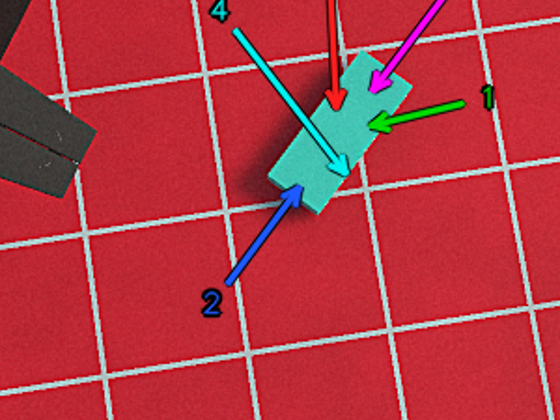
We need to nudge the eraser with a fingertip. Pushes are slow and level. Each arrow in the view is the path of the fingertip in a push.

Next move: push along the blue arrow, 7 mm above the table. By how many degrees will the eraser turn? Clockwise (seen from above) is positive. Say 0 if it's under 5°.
0
